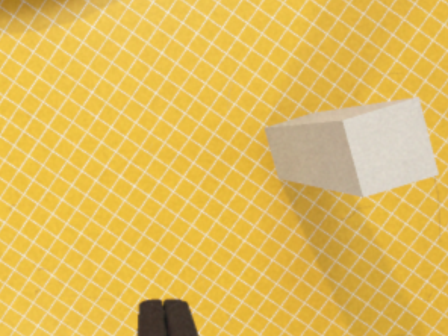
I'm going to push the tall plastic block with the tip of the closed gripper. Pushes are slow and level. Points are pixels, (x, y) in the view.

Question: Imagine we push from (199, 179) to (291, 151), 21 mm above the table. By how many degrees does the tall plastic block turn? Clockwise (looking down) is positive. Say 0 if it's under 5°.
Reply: 0
